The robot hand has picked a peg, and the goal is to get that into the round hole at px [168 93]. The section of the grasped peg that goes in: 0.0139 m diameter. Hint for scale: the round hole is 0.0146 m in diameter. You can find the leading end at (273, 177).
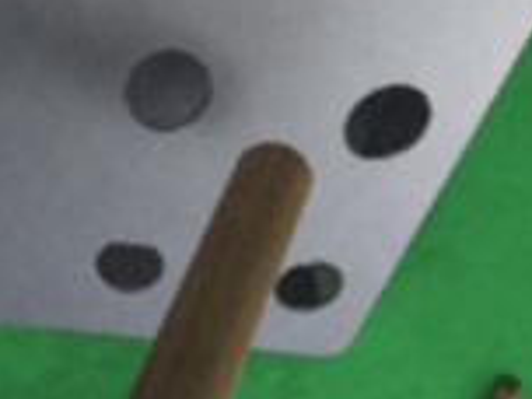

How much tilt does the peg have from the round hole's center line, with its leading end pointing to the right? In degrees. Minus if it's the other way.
21
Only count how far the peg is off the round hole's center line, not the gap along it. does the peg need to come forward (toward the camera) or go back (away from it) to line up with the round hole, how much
forward, 10.9 mm
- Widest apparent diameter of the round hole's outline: 84 px
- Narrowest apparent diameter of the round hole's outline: 77 px
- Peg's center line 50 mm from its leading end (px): (182, 390)
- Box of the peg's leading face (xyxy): [235, 141, 313, 210]
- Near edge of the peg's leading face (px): (272, 141)
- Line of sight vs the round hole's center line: 33 degrees
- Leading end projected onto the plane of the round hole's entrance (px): (266, 130)
